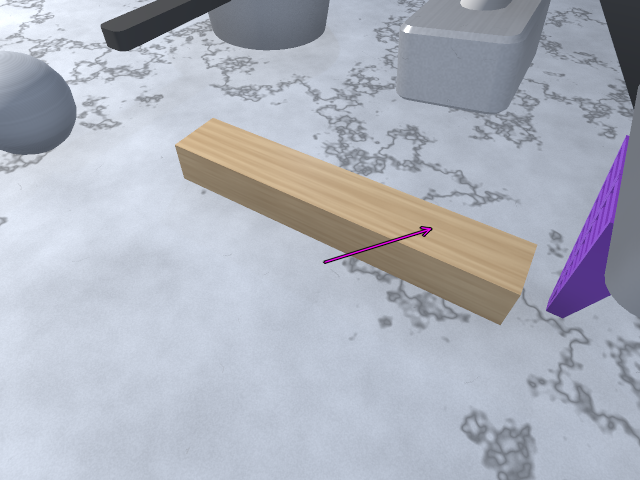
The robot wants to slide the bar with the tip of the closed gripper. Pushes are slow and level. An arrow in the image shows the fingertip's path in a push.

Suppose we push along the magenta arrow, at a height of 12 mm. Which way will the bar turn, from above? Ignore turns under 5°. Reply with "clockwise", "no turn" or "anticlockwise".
anticlockwise

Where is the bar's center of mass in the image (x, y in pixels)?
(336, 206)
